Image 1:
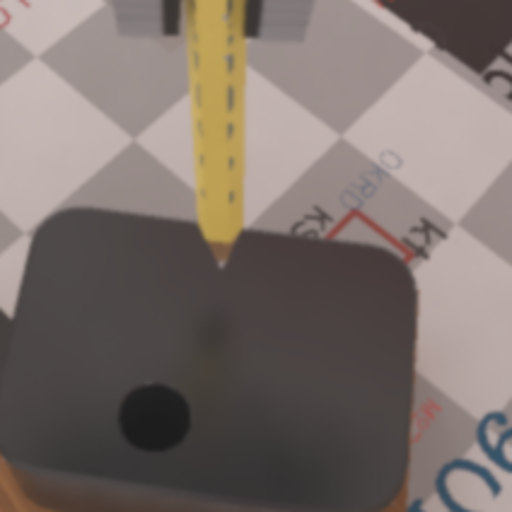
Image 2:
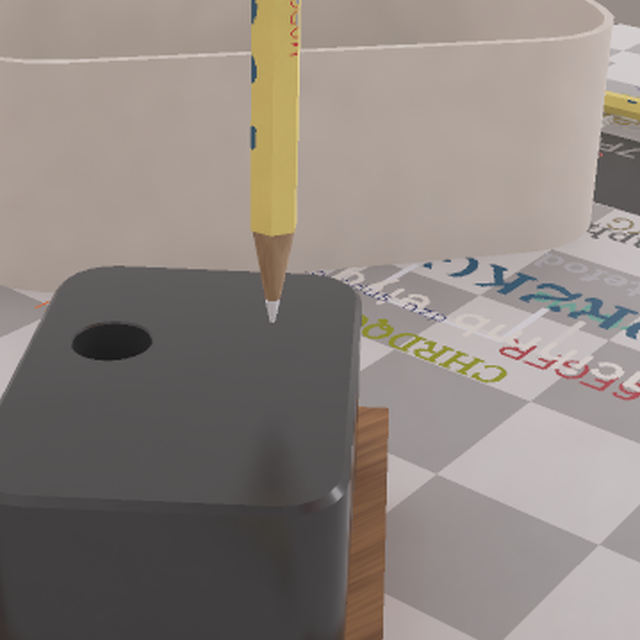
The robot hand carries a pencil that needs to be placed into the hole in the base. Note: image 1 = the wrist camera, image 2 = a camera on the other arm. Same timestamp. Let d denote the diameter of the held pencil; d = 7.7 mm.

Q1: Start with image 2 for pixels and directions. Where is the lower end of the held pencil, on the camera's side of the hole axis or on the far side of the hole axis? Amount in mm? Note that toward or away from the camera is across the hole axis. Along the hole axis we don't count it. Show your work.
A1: Image 2: bottom at (272, 321), hole at (112, 340)
Image 1: bottom at (221, 265), hole at (154, 416)
Let g be the gap along the axis, d the offset away from image 2's camera, and s the offset to the right in image 2
s ≈ 25.4 mm
In image 2 it looks 1.5 mm out along the axis: 0.88 g + 0.48 d - 0.03 s = 1.5
In image 1 it looks 14.0 mm across the axis (right is positive): -1.0 d + 0.08 s = 14.0
Solving: g = 9.1 mm, d = -12.0 mm
Final answer: 12.0 mm to the camera's side
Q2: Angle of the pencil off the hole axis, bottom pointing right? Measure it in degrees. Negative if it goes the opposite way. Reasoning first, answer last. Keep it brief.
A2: Bottom at (272, 321)
30 mm back along its center line: (274, 137)
If it were straight, that would be at (273, 140)
The difference has a component of 2.1 px right
At about 6.83 px/mm, that's 2.1 / 6.83 = 0.3 mm
Its upper end leans asin(0.3 / 30) = 1° that way, so its bottom points left
Final answer: -1
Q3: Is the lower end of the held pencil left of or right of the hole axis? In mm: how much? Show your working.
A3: Bottom at (272, 321), hole at (112, 340)
Gap along the axis ≈ 9.1 mm
Pushed straight in, it lands at (272, 372)
Its miss has a component of 159.3 px right
Scale that way ≈ 6.26 px/mm
Offset = 159.3 / 6.26 = 25.4 mm
Final answer: 25.4 mm right
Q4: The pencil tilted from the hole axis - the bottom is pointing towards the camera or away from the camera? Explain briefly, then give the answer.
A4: If it were straight, the pencil would be seen about 62° from end-on
It's seen about 65° from end-on
Its upper end leans 65 - 62 = 3° away from the camera, so its bottom points towards the camera
Final answer: Towards
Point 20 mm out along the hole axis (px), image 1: (151, 379)
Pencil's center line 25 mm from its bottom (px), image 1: (220, 196)
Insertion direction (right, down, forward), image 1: [-0.05, 0.58, 0.81]
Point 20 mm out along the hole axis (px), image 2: (106, 228)
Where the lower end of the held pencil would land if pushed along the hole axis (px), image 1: (220, 286)
